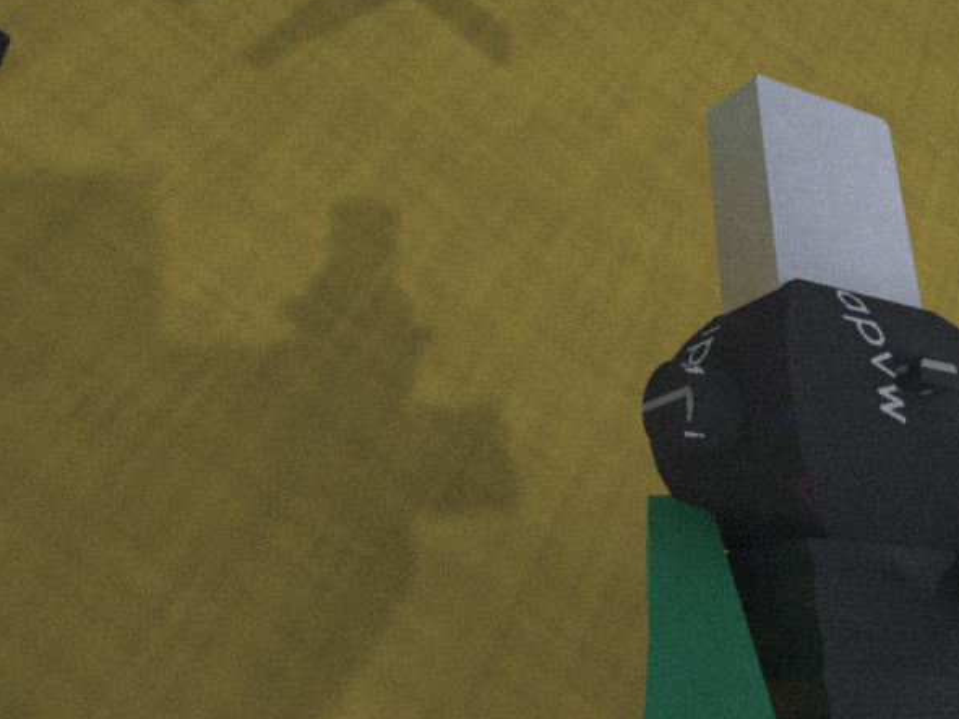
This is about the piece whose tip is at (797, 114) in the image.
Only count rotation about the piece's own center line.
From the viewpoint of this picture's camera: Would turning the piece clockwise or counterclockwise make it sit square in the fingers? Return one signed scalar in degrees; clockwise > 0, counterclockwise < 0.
-31
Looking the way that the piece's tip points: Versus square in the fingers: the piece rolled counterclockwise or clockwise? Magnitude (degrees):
clockwise, 31 degrees
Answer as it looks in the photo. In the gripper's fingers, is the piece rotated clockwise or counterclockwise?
clockwise
